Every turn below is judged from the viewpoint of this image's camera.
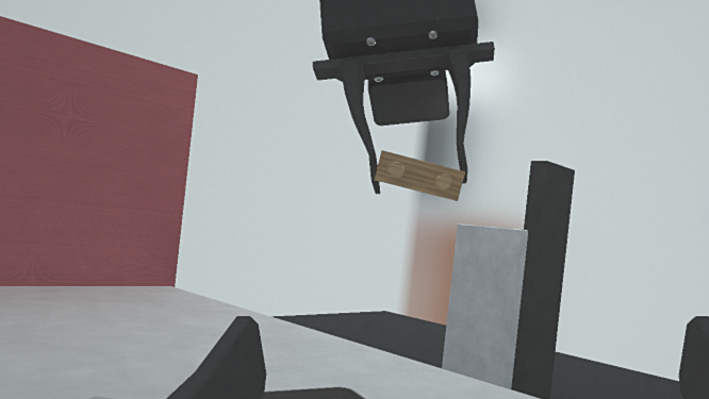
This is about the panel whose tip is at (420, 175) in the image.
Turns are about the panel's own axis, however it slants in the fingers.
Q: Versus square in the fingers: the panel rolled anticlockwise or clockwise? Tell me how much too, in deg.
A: 21° clockwise
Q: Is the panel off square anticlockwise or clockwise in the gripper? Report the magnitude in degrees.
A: 21° clockwise
